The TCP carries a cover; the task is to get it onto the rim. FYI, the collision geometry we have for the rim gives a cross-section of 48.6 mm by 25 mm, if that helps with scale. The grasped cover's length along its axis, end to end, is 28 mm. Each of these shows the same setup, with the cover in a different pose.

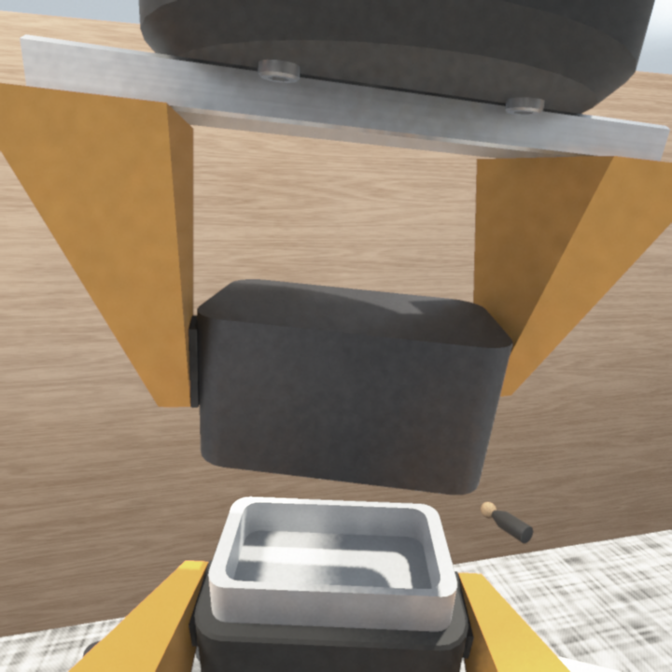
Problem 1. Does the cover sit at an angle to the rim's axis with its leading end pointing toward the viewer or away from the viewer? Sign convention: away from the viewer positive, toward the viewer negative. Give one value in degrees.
0
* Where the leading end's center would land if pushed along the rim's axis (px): [338, 522]

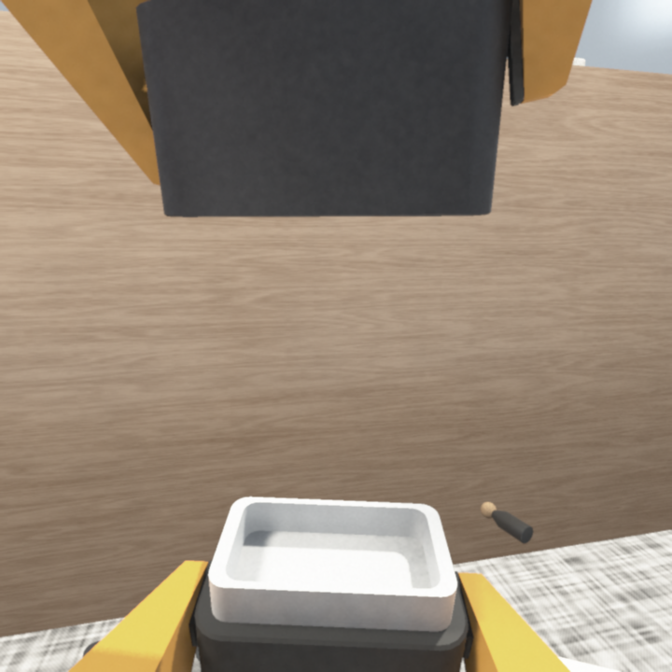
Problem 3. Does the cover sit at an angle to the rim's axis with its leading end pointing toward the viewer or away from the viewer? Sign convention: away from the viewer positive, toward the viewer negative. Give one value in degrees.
0
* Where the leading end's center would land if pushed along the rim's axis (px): [322, 510]

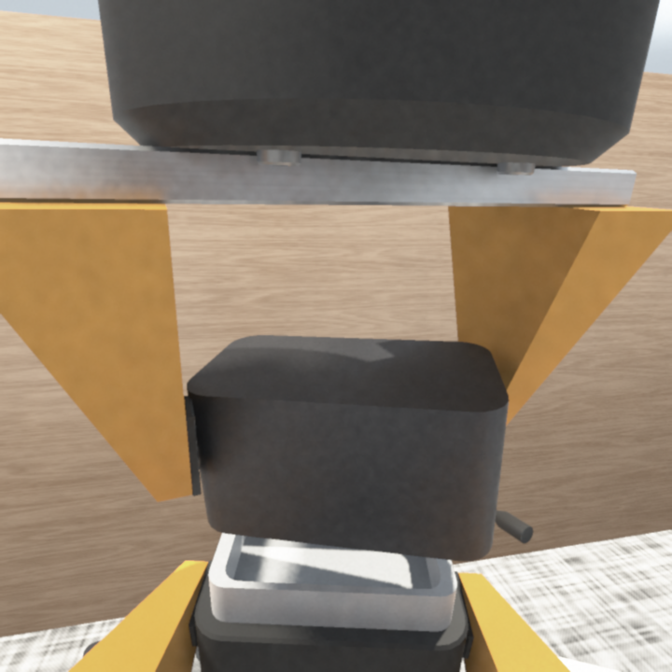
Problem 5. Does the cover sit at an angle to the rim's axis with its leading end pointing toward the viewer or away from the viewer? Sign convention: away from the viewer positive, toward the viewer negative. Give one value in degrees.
0
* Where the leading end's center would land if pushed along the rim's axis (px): [347, 542]

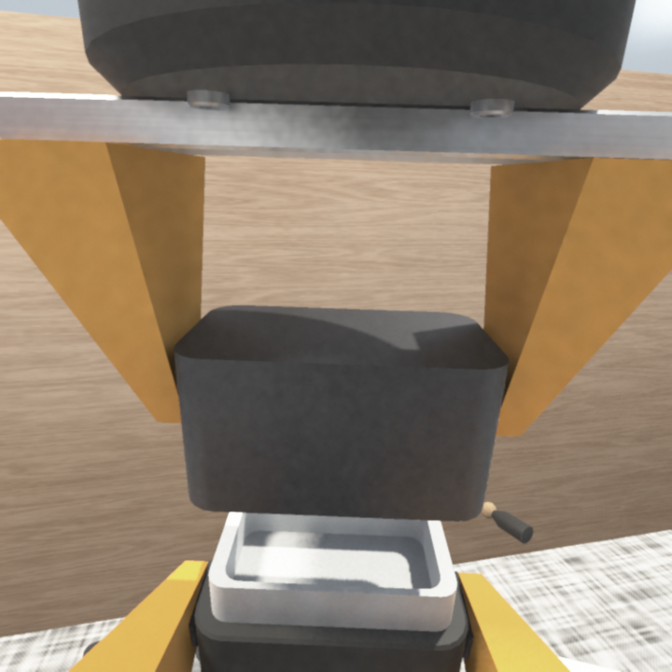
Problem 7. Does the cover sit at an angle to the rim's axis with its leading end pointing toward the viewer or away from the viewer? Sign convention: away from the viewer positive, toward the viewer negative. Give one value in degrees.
0
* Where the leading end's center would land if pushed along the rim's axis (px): [333, 540]

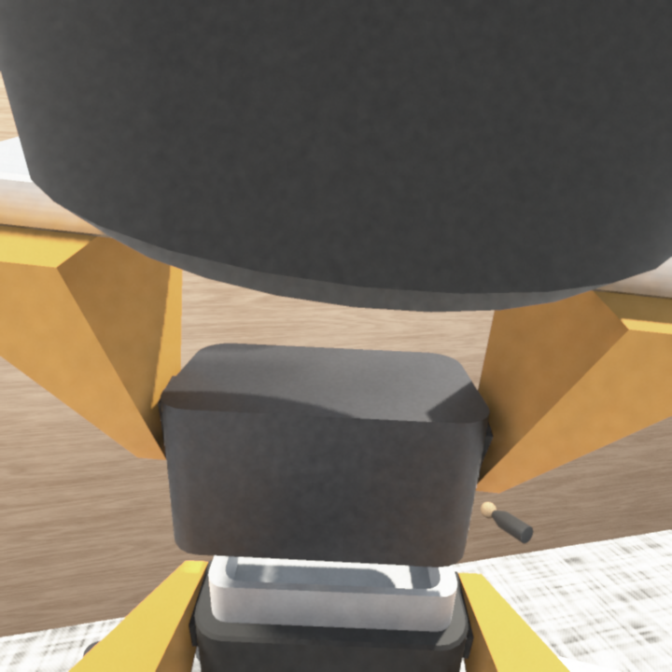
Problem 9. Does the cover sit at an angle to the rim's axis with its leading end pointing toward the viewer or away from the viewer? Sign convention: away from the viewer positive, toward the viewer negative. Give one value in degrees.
-1
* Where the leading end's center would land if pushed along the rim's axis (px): [321, 547]

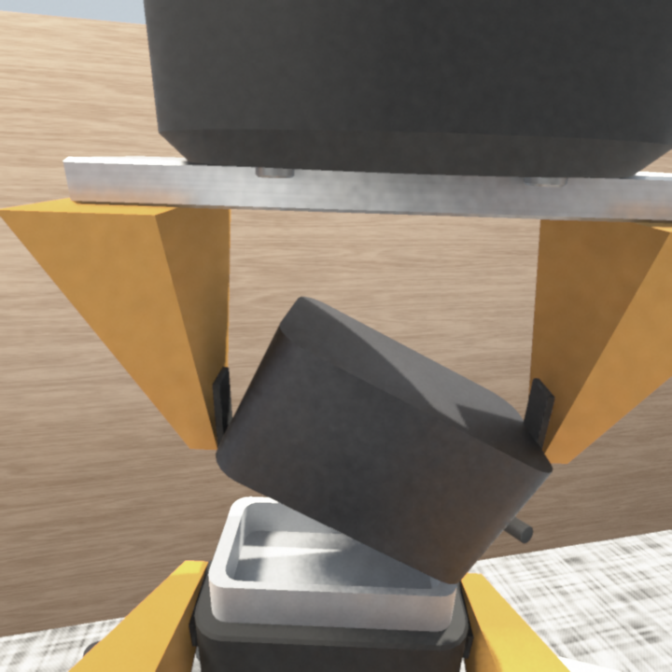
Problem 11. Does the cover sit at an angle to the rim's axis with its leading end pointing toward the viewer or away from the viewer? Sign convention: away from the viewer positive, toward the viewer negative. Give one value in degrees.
0
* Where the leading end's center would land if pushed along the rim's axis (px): [342, 532]

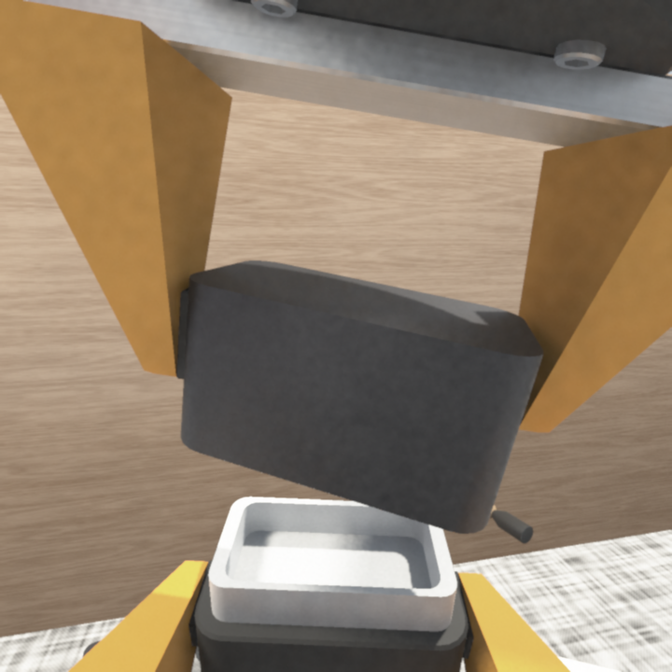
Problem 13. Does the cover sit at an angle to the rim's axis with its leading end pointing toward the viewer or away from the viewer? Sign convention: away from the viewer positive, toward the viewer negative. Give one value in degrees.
-2
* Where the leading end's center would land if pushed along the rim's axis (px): [335, 555]

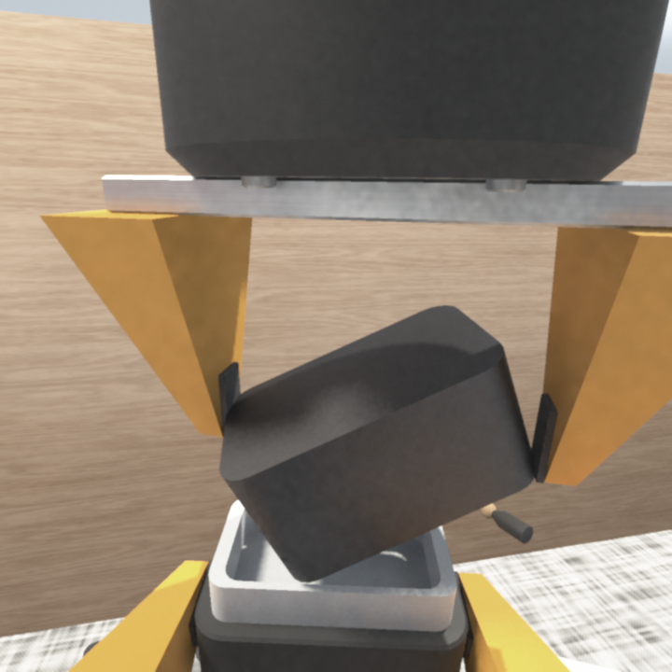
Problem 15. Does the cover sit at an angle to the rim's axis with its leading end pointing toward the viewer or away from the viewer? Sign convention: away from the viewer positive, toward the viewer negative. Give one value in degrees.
10
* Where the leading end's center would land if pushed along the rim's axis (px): [393, 525]
